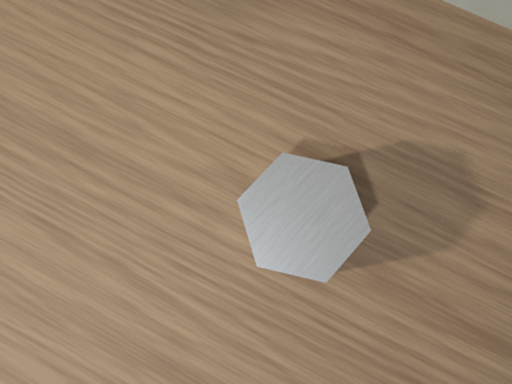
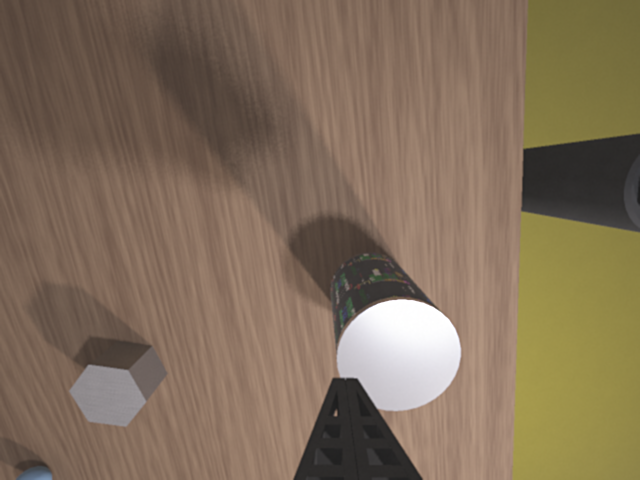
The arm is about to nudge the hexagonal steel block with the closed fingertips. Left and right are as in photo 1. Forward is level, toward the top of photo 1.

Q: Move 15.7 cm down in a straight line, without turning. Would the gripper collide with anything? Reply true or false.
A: true
